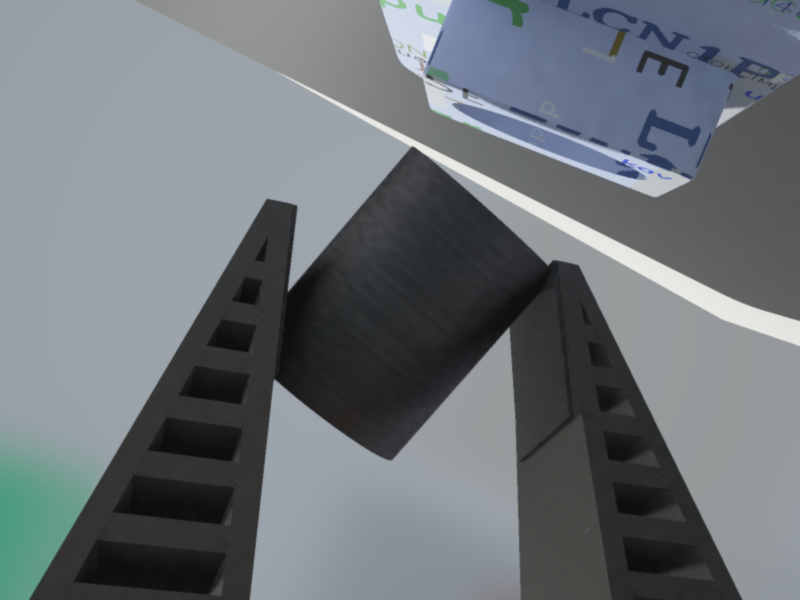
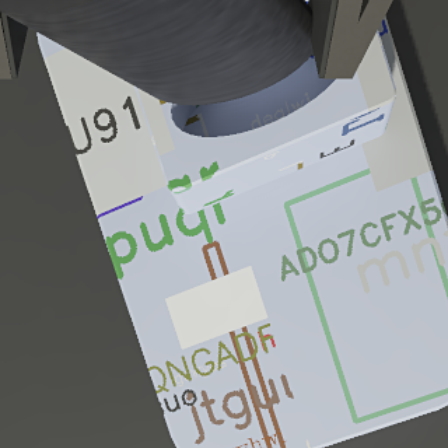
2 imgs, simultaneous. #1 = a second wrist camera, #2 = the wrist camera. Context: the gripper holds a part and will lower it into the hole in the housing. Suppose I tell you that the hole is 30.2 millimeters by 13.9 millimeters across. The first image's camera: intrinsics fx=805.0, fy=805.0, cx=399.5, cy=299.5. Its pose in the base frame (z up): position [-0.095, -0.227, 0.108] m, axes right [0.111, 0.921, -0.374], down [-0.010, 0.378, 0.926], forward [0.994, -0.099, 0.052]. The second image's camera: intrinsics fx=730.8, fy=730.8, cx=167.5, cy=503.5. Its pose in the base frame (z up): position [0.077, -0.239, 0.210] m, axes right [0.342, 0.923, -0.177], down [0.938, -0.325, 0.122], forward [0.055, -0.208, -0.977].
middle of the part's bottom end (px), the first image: [485, 211]
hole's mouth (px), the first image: [548, 141]
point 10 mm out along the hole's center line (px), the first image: [522, 205]
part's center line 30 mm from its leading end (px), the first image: [352, 365]
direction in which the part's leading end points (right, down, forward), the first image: [0.65, -0.75, -0.07]
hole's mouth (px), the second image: [259, 80]
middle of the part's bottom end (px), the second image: [223, 53]
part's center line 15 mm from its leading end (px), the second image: [176, 15]
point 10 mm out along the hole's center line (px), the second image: [255, 50]
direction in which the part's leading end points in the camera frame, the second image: [0.47, -0.21, 0.86]
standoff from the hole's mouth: 12.8 mm
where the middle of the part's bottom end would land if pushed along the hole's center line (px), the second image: [231, 91]
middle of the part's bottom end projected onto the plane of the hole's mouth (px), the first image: [519, 130]
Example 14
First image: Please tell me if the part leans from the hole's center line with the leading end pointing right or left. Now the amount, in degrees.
right, 18.8 deg
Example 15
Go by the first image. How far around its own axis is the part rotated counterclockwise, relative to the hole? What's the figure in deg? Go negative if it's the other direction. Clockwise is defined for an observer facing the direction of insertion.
-18.7
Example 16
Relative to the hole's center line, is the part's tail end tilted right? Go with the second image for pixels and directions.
no
